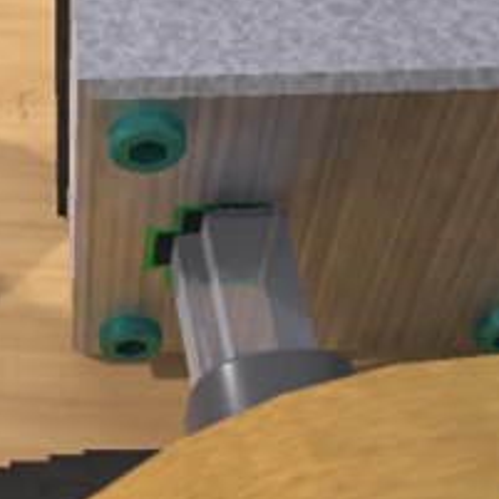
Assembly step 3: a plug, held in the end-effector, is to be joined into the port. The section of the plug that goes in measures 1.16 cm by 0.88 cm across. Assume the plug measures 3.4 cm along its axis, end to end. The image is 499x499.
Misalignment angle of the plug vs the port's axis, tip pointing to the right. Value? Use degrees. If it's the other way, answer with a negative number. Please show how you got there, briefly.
Tip at x=234, y=244
10 mm back along its center line: x=255, y=343
If it were straight, that would be at x=244, y=343
The difference has a component of 11.4 px to the right
At about 12.12 px/mm, that's 11.4 / 12.12 = 0.9 mm
Its back end leans asin(0.9 / 10) = 5° that way, so its tip points to the left
So: -5
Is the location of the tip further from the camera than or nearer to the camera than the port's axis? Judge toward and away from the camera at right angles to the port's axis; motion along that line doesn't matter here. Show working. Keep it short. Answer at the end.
Tip at x=234, y=244, port at x=217, y=247
Gap along the axis ≈ 0.4 mm
Pushed straight in, it lands at x=234, y=240
Its miss has a component of 5.5 px nearer to the camera
Scale that way ≈ 6.24 px/mm
Offset = 5.5 / 6.24 = 0.9 mm
So: Nearer
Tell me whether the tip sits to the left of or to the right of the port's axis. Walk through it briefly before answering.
Tip at x=234, y=244, port at x=217, y=247
Gap along the axis ≈ 0.4 mm
Pushed straight in, it lands at x=234, y=240
Its miss has a component of 17.4 px to the right
Scale that way ≈ 11.56 px/mm
Offset = 17.4 / 11.56 = 1.5 mm
So: Right
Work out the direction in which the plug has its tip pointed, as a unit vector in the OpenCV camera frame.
[-0.08, -0.87, 0.49]
